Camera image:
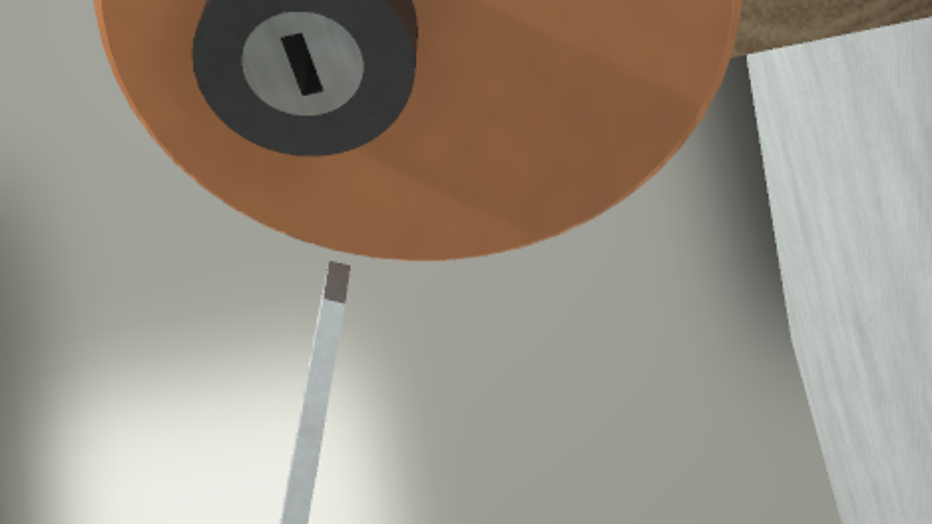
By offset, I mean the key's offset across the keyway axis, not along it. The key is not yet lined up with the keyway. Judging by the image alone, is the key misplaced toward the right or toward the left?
Toward the right
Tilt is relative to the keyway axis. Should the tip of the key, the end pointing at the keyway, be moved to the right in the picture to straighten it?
No
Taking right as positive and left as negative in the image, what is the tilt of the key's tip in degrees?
2°
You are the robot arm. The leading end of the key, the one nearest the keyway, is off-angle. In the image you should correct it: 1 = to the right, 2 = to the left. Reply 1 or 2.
2
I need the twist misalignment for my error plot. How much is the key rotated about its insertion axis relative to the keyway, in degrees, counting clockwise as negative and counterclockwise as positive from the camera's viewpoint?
-27°
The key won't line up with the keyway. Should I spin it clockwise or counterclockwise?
Spin it 27° counterclockwise.
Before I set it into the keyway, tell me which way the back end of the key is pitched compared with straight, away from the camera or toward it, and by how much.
Away from the camera by 11°
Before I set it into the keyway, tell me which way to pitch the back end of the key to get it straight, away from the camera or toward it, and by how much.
Toward the camera by 11°
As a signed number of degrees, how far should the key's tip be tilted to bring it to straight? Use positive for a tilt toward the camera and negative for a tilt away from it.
-11°
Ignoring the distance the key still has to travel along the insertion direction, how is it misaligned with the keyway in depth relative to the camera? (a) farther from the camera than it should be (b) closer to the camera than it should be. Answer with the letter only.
a
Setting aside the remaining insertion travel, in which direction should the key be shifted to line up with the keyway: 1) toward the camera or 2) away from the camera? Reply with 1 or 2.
1
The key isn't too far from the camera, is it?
Yes, it is.
